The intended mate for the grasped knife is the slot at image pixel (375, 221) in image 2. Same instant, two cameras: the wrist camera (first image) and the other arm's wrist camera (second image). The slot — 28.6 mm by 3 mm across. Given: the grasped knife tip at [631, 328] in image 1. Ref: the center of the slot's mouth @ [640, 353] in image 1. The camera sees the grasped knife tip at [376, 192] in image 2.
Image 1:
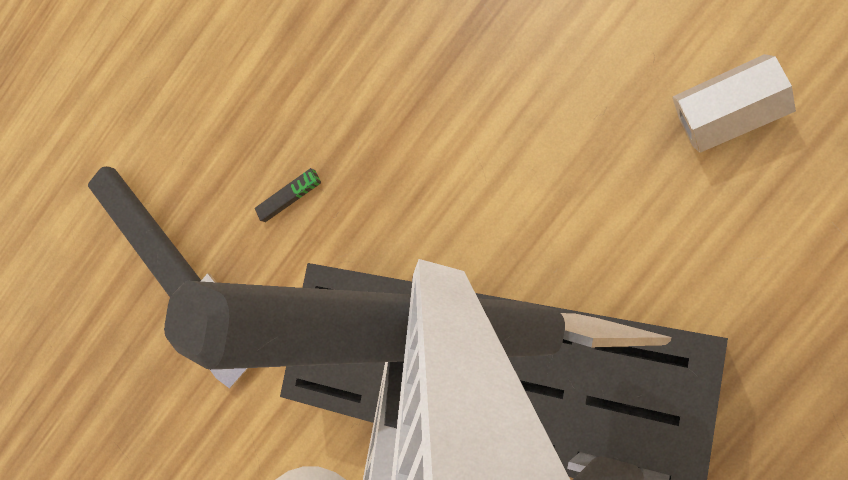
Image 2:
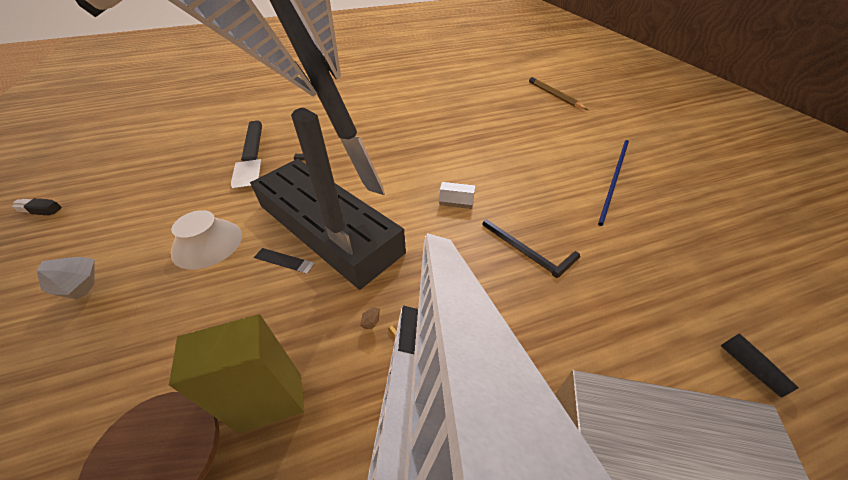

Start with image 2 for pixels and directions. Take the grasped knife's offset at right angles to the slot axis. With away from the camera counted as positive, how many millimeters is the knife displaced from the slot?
5.4 mm
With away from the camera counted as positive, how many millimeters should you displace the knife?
-5.4 mm
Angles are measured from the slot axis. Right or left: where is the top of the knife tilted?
left
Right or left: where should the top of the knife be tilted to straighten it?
right
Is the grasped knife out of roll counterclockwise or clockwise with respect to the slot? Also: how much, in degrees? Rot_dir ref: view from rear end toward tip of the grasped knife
clockwise, 3°
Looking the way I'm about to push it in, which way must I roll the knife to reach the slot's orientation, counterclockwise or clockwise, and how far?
Counterclockwise, 3°.
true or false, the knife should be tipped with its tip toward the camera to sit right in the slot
false
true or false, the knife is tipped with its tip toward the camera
true
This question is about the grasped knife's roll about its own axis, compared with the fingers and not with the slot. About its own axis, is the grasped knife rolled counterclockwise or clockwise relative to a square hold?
counterclockwise
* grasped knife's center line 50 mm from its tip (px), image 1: [533, 327]
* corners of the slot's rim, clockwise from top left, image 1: [595, 340], [689, 358], [687, 367], [594, 349]
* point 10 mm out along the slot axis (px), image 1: [638, 353]
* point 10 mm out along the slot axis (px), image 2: [373, 212]
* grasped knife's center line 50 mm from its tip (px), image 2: [347, 133]
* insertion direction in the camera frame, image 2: [0.01, 0.69, 0.73]
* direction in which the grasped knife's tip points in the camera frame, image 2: [0.33, 0.76, 0.56]
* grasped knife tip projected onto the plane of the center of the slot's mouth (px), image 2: [379, 216]
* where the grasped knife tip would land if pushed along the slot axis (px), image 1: [638, 331]
